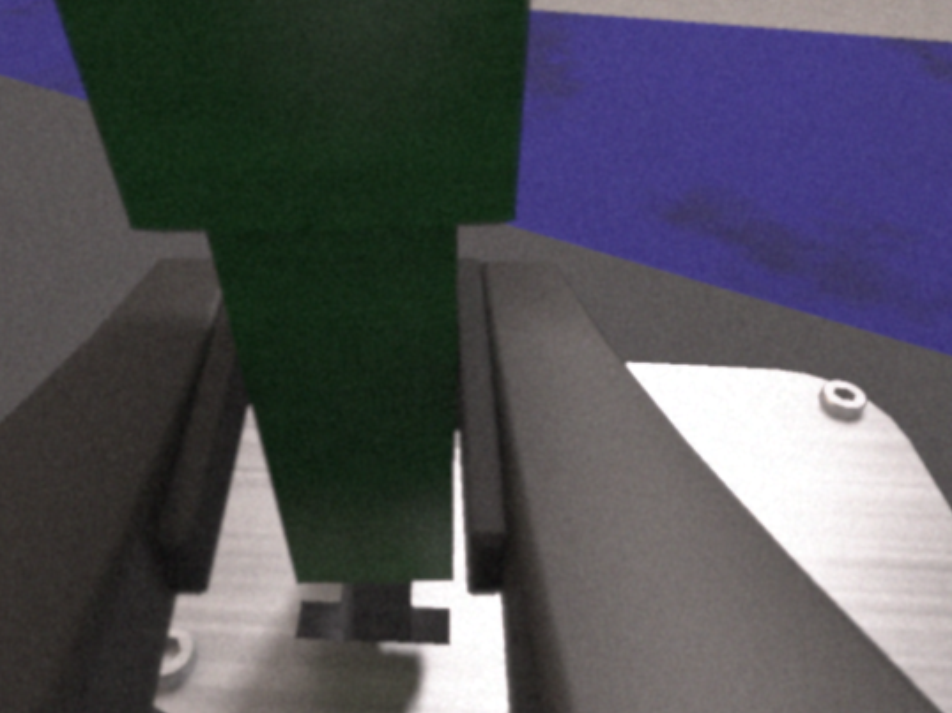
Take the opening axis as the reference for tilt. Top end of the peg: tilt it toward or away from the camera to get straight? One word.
away
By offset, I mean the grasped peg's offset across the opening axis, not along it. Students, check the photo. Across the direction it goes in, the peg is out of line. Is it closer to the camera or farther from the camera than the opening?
Farther
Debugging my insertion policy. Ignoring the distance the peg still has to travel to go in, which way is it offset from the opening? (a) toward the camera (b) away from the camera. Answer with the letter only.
b
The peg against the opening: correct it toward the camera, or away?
toward the camera
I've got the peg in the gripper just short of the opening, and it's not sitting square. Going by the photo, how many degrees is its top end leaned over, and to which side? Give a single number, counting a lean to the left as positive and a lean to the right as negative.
3°
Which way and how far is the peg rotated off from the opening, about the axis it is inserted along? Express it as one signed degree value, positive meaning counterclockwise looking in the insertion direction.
+2°
